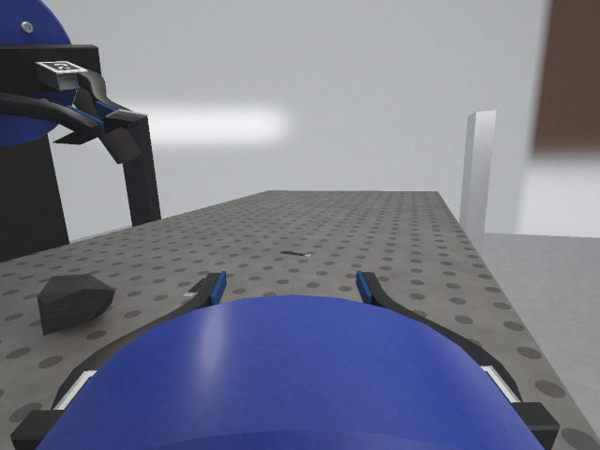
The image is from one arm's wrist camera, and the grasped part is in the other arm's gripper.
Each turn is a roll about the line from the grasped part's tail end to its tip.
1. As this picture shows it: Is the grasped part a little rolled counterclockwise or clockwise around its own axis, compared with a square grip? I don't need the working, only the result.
Clockwise
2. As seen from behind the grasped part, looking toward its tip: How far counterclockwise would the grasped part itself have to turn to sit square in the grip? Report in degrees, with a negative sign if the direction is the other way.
-19
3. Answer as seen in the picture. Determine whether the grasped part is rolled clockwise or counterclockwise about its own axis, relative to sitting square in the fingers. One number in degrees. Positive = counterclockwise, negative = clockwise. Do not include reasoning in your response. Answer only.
-19
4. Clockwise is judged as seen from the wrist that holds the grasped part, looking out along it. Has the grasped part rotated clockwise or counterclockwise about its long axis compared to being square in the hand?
Counterclockwise
